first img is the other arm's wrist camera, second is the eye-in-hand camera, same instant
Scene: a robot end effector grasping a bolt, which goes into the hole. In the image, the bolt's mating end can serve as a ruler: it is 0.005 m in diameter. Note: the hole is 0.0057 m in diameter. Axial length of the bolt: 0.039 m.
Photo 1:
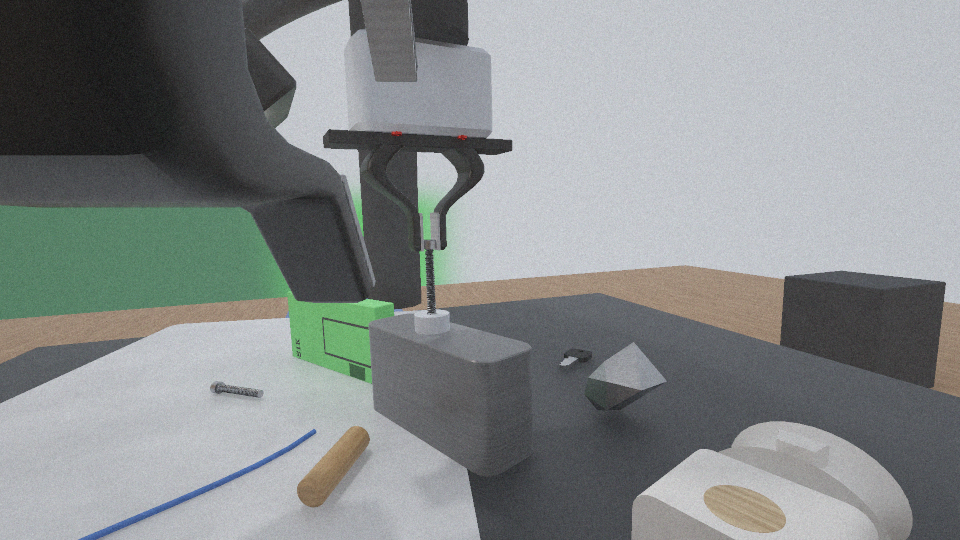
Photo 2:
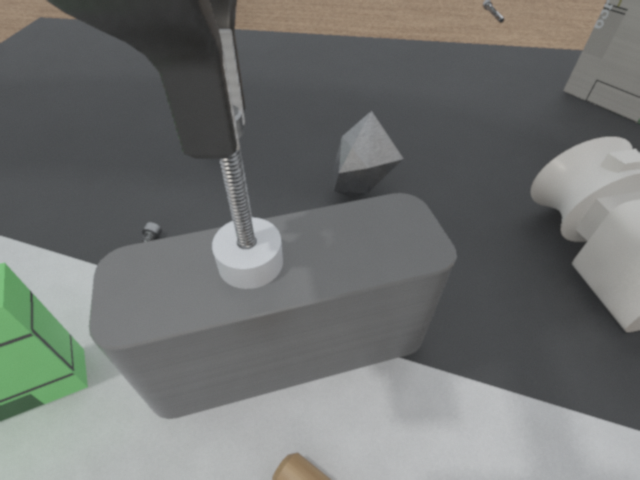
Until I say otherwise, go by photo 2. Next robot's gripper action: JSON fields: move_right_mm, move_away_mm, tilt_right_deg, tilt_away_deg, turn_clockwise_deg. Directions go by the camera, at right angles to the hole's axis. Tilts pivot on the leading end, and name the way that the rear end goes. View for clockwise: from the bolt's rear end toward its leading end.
{"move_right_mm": 0.0, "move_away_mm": 0.0, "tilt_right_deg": 0, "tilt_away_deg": 0, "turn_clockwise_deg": 0}
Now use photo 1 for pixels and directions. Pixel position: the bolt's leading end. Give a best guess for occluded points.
(431, 313)
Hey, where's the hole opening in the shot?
(431, 313)
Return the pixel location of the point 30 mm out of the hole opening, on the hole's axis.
(429, 257)
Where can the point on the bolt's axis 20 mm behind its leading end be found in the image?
(430, 276)
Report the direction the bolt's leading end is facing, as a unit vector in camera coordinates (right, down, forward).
[0.03, 0.99, 0.13]
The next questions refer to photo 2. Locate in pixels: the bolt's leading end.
(246, 241)
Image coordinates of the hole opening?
(246, 241)
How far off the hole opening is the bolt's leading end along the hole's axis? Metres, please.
0.0001 m
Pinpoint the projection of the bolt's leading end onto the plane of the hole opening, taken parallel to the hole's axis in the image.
(246, 241)
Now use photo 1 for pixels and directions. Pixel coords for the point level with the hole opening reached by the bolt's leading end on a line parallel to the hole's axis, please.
(431, 313)
